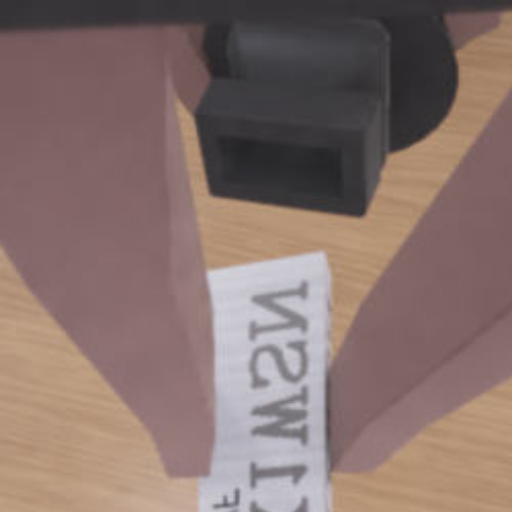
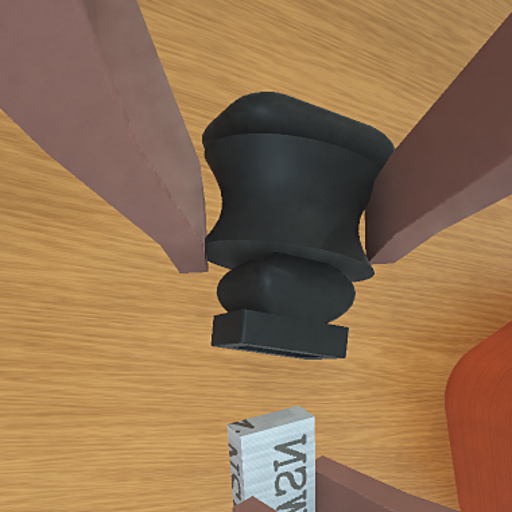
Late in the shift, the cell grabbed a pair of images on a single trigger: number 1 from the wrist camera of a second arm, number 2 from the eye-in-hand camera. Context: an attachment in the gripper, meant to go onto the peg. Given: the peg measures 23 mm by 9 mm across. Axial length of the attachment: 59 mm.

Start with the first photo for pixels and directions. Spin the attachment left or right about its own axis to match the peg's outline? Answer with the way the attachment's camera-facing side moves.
Left
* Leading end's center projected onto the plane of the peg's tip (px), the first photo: (280, 272)
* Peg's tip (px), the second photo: (270, 420)
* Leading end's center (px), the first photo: (280, 166)
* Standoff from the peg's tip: 19.4 mm
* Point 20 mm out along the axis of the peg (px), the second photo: (268, 352)
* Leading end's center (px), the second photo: (277, 352)
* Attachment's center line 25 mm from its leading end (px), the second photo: (287, 257)

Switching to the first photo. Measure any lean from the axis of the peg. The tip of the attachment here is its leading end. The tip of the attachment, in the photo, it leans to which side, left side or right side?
left

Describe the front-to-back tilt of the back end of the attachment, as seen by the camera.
Leaning away from the camera

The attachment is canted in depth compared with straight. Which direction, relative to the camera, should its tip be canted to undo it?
Away from the camera

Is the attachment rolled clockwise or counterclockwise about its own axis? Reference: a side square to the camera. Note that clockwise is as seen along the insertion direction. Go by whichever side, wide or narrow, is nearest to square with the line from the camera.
Clockwise
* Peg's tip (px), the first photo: (264, 274)
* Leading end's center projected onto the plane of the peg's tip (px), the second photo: (280, 417)
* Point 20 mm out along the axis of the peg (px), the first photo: (264, 166)
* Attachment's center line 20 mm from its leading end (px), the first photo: (319, 83)

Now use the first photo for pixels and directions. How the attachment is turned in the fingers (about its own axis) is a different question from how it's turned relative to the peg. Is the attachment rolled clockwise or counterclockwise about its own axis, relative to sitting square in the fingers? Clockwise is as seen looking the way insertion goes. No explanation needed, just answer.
Counterclockwise

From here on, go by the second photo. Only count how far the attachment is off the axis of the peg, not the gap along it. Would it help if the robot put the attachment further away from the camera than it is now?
No

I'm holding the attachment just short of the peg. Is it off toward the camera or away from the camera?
It's off away from the camera.

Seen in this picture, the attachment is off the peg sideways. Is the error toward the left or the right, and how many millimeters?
Toward the right, 2.6 mm

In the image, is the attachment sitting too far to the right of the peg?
Yes
